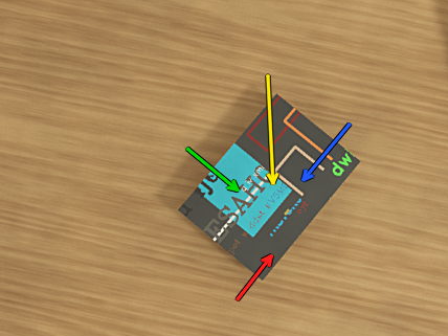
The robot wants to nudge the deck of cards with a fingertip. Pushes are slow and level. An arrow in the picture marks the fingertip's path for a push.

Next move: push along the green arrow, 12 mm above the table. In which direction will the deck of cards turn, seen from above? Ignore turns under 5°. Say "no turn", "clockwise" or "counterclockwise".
counterclockwise
